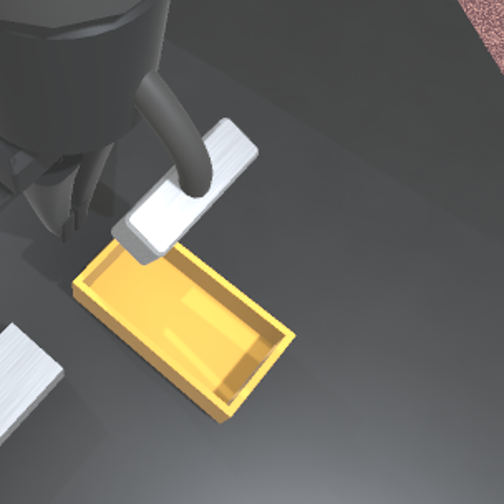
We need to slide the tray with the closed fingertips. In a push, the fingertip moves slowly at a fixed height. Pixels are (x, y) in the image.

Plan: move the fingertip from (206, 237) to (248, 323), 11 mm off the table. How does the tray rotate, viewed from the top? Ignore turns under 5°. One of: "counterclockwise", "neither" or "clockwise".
clockwise

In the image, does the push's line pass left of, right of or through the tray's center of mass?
Right of it

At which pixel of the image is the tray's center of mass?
(177, 316)
